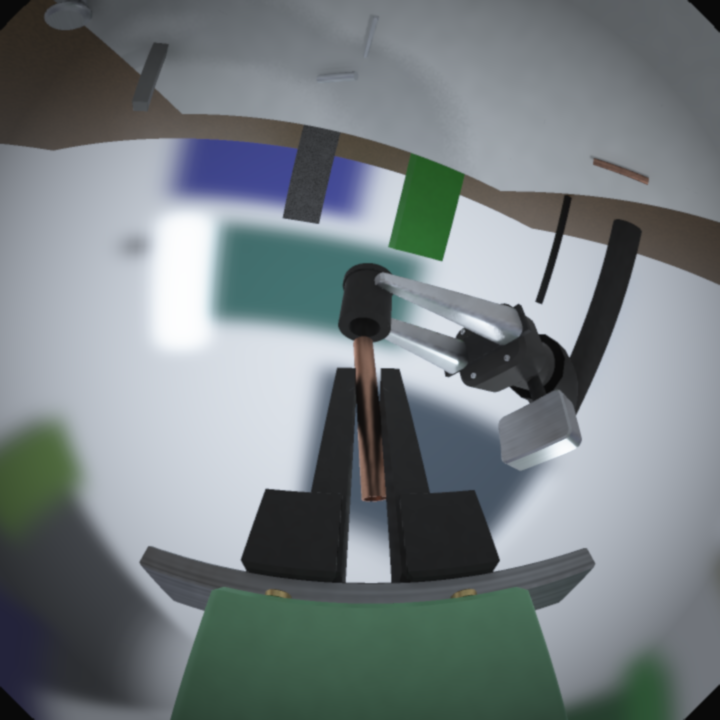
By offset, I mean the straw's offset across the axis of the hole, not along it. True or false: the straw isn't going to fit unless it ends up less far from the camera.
True

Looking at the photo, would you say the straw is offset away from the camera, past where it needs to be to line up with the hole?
Yes

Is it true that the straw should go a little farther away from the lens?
No

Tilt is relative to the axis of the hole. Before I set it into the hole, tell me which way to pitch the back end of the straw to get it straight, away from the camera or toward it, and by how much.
Away from the camera by 7°

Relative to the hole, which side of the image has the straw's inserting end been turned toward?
Left
